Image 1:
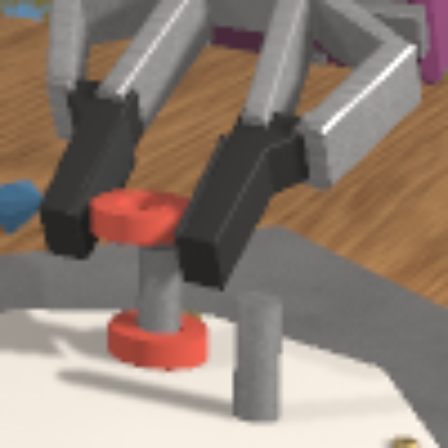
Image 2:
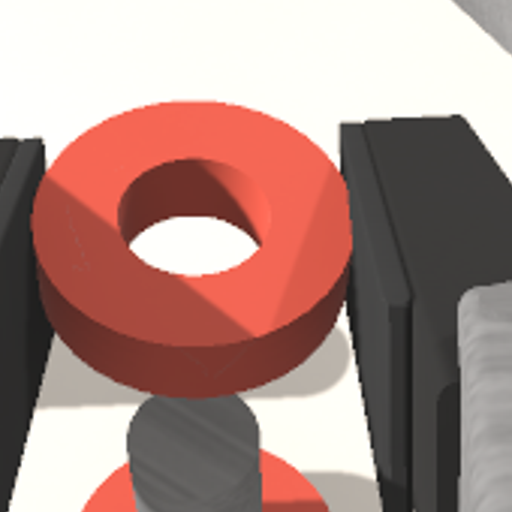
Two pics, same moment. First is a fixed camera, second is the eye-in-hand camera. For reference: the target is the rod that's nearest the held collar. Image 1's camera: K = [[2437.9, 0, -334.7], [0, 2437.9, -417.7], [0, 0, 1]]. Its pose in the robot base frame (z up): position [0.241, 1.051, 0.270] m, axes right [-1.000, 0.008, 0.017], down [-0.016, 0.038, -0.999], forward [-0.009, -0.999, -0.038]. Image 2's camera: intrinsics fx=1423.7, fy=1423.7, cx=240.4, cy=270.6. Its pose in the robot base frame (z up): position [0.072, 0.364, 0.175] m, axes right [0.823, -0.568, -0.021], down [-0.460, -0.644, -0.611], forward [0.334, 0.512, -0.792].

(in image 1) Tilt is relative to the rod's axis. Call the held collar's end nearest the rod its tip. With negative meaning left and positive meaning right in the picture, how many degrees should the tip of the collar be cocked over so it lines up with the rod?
-3°
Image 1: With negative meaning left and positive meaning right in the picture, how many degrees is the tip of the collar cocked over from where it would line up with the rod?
3°
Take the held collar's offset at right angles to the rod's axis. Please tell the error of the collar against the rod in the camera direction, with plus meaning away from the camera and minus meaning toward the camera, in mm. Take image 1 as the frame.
-11.3 mm
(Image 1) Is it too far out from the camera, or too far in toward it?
Too far in toward the camera, 11.3 mm.
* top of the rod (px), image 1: x=160, y=245
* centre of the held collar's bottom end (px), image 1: x=142, y=231
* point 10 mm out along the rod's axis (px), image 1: x=161, y=207
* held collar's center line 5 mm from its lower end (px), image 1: x=141, y=212
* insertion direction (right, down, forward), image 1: [-0.02, 1.00, 0.04]
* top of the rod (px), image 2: x=193, y=438
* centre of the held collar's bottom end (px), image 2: x=193, y=271
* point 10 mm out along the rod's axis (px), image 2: x=187, y=371
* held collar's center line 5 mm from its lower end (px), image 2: x=193, y=233
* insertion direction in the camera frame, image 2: [0.02, 0.61, 0.79]
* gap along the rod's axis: 6.7 mm
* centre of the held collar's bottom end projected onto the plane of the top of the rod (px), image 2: x=197, y=318
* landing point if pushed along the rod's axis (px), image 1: x=141, y=256
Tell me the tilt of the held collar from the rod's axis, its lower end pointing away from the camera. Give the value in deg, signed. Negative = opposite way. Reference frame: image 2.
0
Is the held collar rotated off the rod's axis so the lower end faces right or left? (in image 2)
left
